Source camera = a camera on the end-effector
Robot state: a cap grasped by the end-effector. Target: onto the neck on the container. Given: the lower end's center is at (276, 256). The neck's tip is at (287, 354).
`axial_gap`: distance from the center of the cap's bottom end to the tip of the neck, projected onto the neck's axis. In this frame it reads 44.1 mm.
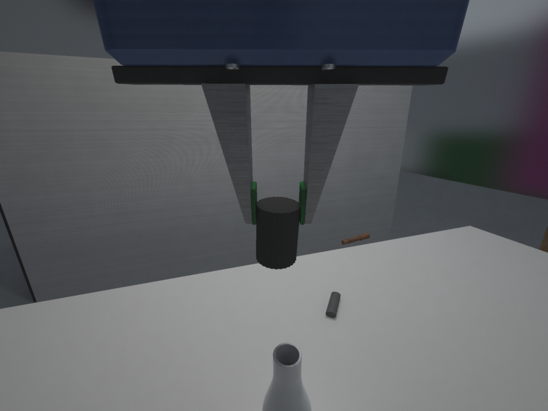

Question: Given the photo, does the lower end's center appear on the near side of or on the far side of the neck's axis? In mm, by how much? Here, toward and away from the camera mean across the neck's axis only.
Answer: far side, 21.2 mm
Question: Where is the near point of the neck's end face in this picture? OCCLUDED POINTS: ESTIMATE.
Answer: (287, 367)
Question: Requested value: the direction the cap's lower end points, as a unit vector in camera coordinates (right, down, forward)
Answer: [-0.04, 0.92, 0.38]
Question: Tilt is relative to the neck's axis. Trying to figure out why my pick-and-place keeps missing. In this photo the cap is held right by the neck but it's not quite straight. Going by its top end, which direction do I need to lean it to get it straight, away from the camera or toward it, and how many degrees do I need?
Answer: Away from the camera, 4.6°
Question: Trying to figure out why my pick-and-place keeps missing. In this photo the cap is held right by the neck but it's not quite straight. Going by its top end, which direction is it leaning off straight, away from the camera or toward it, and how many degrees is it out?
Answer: Toward the camera, 4.6°
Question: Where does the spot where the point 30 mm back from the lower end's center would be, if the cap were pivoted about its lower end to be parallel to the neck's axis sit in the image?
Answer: (275, 204)
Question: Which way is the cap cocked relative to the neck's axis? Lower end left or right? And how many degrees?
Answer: left, 2.7°
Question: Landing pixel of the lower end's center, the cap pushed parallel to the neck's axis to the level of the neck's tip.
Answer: (276, 322)
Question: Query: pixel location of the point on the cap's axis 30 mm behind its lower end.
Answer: (278, 205)
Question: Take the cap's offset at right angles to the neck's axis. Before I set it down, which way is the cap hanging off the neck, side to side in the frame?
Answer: Left
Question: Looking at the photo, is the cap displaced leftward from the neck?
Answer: Yes
